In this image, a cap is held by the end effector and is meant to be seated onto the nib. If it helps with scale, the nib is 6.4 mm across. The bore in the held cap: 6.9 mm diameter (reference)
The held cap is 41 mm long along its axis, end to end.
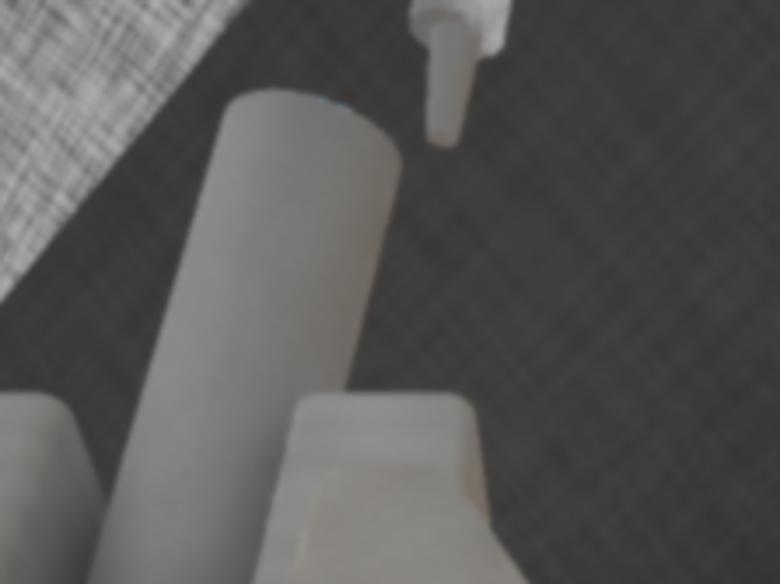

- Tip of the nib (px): (441, 138)
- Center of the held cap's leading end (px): (315, 139)
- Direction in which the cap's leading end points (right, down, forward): [0.18, -0.95, 0.27]

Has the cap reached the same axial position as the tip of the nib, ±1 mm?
Yes
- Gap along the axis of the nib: 0.7 mm
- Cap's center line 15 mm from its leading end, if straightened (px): (278, 370)
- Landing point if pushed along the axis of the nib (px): (317, 128)
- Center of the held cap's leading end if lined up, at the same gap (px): (440, 149)

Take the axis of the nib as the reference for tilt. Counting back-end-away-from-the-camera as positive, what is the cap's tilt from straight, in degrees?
-3 degrees
